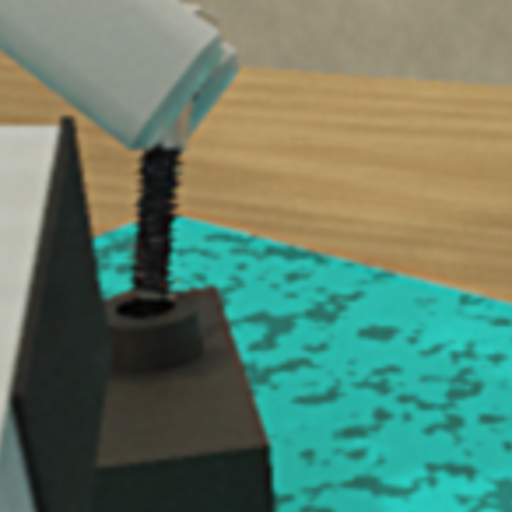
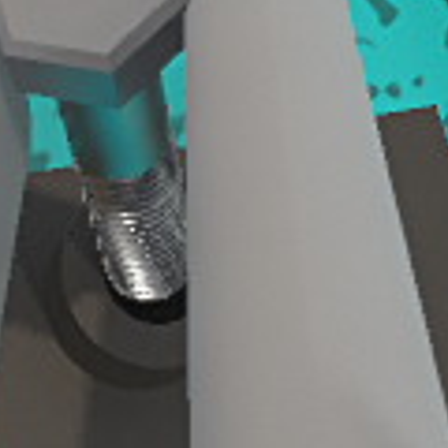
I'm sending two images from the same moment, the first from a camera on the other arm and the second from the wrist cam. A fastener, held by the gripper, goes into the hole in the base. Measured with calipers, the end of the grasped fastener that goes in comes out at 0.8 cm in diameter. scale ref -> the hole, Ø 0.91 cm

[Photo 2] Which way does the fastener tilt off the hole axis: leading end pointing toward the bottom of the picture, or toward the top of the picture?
Down

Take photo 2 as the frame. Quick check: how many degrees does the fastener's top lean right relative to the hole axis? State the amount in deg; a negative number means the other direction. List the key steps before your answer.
Leading end at (150, 259)
30 mm back along its center line: (107, 84)
If it were straight, that would be at (257, 127)
The difference has a component of 142.2 px left
At about 13.65 px/mm, that's 142.2 / 13.65 = 10.4 mm
Its top leans asin(10.4 / 30) = 20° that way, so its leading end points right
=> -20

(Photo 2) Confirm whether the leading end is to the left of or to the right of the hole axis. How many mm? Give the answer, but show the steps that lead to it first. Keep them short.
Leading end at (150, 259), hole at (154, 272)
Gap along the axis ≈ 1.5 mm
Pushed straight in, it lands at (146, 265)
Its miss has a component of 8.0 px left
Scale that way ≈ 11.18 px/mm
Offset = 8.0 / 11.18 = 0.7 mm
=> Left, 0.7 mm

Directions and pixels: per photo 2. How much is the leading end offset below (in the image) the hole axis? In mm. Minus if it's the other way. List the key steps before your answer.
Leading end at (150, 259), hole at (154, 272)
Gap along the axis ≈ 1.5 mm
Pushed straight in, it lands at (146, 265)
Its miss has a component of 7.1 px toward the top of the picture
Scale that way ≈ 11.19 px/mm
Offset = 7.1 / 11.19 = 0.6 mm
=> -0.6
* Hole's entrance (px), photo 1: (145, 307)
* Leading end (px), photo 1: (149, 296)
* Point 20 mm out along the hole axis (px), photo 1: (133, 181)
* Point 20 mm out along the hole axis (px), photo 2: (220, 193)
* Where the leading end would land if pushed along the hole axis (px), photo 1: (150, 305)

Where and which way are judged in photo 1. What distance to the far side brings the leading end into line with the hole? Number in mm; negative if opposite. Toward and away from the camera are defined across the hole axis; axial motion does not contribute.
-0.6
